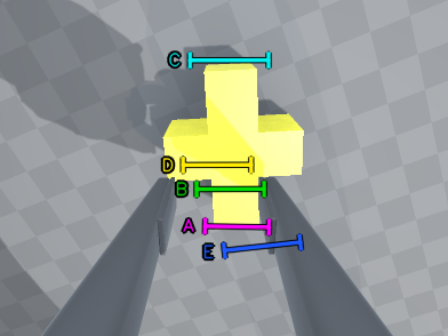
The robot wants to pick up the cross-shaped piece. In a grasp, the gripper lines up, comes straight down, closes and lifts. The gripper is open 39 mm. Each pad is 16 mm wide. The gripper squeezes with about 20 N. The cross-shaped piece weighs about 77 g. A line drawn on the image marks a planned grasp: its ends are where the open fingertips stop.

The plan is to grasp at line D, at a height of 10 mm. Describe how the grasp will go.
A finger hits the cross-shaped piece on the way in.
